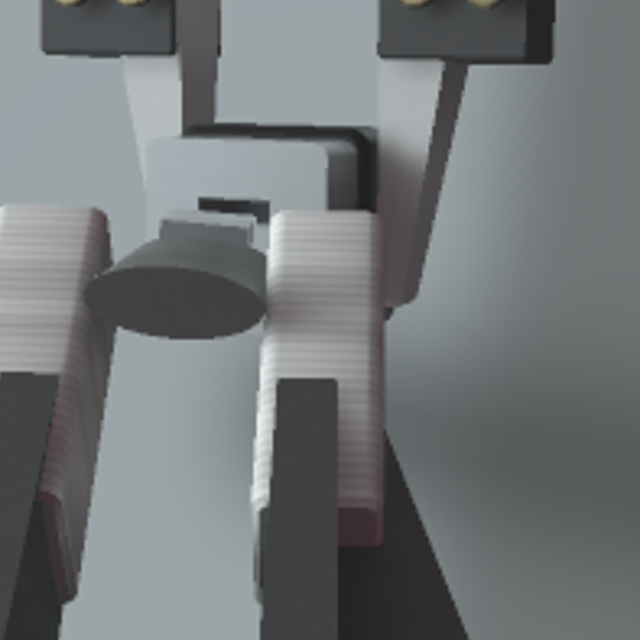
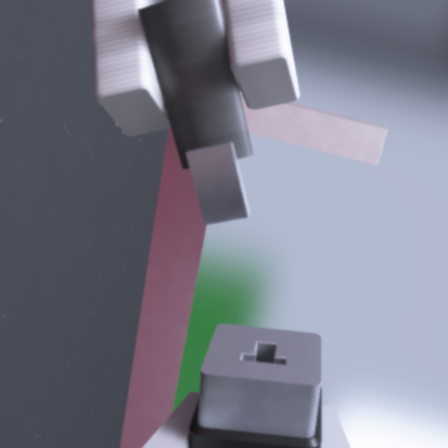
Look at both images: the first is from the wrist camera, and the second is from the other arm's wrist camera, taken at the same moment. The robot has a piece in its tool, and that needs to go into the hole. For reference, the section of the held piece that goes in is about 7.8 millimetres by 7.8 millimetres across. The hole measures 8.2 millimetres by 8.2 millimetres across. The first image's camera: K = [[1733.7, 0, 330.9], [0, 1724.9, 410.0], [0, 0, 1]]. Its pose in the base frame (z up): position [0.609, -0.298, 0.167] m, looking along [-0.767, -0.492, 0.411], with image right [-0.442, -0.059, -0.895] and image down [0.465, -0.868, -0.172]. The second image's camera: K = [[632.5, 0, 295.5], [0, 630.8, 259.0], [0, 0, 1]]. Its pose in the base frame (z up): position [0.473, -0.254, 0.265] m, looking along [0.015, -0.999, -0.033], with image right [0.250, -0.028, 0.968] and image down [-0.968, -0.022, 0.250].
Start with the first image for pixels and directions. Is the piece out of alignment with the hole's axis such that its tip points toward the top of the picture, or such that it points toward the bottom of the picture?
Up
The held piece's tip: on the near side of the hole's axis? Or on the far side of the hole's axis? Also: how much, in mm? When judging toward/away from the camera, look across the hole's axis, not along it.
Near side, 8.2 mm
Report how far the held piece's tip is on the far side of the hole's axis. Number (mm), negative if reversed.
-8.2
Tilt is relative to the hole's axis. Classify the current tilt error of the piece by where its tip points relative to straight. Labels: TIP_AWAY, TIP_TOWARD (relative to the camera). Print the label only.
TIP_AWAY
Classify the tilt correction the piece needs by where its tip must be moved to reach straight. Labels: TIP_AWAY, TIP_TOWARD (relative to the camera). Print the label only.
TIP_TOWARD
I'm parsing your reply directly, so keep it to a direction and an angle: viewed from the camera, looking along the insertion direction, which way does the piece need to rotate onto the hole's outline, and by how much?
counterclockwise 4°
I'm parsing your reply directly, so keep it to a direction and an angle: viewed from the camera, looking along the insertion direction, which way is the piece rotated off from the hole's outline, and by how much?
clockwise 4°
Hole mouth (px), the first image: (234, 237)
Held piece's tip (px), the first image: (212, 252)
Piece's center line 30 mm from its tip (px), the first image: (182, 292)
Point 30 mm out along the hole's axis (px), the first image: (118, 258)
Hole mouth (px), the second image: (265, 351)
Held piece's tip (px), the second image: (231, 216)
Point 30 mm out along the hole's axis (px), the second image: (279, 200)
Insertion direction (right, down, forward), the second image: [-0.10, 0.94, 0.32]
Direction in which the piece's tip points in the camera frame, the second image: [0.21, 0.94, 0.29]
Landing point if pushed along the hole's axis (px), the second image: (222, 349)
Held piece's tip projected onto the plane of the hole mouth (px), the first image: (303, 234)
